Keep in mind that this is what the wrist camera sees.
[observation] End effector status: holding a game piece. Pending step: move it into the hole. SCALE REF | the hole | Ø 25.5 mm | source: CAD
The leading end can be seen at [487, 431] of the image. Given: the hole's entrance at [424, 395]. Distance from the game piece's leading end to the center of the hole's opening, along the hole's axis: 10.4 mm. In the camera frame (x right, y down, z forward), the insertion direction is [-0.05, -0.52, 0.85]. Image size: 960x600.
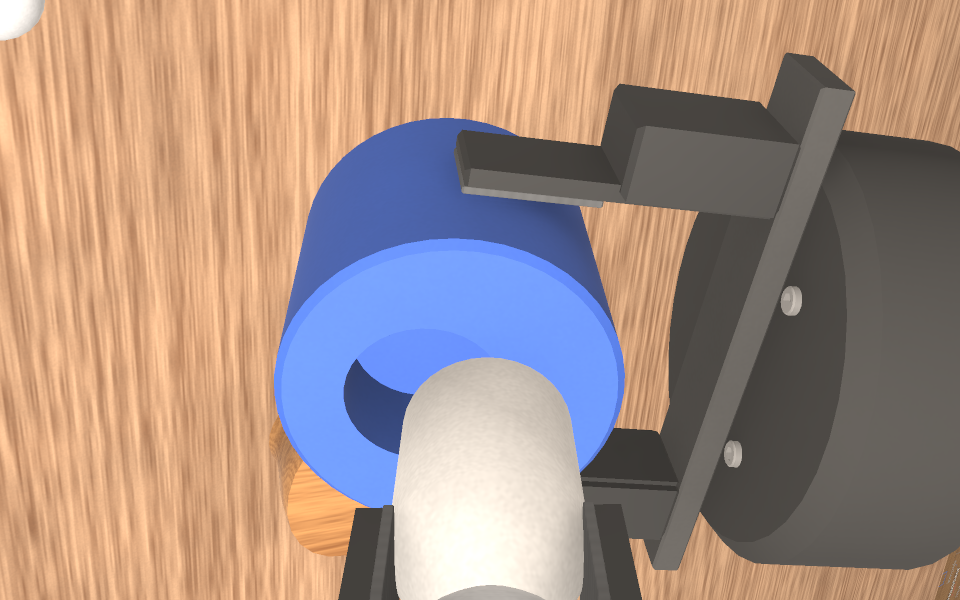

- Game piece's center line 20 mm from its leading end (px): [488, 510]
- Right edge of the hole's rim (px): [504, 392]
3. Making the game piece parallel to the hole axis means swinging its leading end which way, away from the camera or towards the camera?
Towards
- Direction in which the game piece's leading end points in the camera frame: [-0.01, -0.40, 0.92]
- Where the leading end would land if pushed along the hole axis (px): [483, 389]
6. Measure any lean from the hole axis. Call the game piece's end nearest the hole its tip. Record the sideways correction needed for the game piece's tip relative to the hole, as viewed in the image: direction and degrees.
Left, 2°
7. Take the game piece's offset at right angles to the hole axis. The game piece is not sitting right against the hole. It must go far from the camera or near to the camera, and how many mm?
Far from the camera, by 1 mm.
